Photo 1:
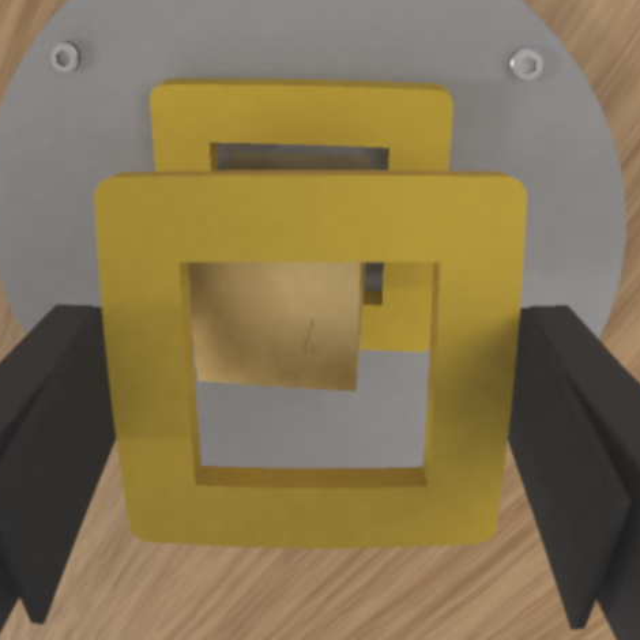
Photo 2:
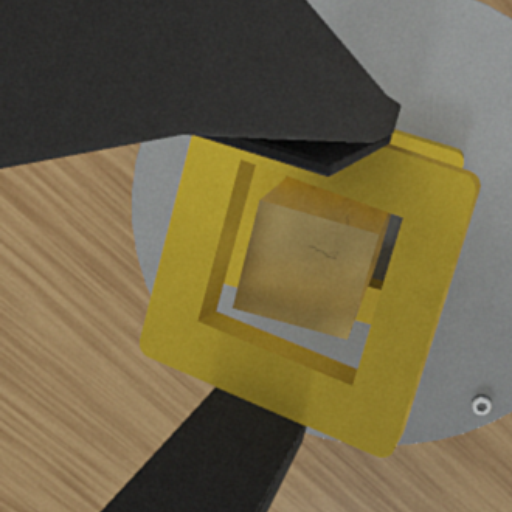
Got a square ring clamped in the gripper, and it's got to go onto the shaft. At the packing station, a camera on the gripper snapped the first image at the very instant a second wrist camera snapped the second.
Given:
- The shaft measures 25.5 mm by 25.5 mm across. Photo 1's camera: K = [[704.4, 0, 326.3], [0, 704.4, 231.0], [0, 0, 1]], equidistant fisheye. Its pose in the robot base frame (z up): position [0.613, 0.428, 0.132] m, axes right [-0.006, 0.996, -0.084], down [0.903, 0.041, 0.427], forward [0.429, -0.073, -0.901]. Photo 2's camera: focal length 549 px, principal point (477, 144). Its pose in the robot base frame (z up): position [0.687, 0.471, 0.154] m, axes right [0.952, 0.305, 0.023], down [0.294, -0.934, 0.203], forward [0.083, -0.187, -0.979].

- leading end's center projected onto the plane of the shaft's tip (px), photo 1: (316, 333)
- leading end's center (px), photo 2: (310, 263)
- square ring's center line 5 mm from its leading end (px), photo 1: (310, 381)
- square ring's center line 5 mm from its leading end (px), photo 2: (297, 270)
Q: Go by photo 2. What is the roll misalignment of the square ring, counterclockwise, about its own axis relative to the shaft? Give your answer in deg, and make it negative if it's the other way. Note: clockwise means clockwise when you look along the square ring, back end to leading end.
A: 1
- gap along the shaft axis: 8.6 mm
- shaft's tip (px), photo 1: (272, 319)
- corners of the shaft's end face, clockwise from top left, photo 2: (259, 199), (379, 234), (347, 339), (232, 308)
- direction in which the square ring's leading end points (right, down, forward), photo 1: [0.00, -0.21, 0.98]
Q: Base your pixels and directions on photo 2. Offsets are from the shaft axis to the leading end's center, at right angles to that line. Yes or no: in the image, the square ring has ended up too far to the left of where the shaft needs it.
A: No
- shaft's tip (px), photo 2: (304, 271)
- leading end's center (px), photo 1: (311, 366)
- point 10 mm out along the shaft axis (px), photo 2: (290, 293)
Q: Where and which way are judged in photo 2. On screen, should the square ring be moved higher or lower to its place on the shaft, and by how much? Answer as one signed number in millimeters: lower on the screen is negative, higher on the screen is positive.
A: -5.7 mm
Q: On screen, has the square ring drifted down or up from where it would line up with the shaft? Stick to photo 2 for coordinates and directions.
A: Up
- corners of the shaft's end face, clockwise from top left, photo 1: (182, 238), (360, 246), (355, 391), (197, 380)
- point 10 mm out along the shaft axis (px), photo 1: (262, 358)
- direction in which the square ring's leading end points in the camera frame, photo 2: [0.18, -0.05, 0.98]
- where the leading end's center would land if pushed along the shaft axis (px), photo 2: (321, 246)
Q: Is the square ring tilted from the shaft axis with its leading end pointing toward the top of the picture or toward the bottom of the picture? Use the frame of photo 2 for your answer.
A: down
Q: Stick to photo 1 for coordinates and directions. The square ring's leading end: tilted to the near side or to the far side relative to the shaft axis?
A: far side
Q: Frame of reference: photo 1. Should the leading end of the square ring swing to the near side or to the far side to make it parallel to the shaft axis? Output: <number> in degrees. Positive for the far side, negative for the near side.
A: -14
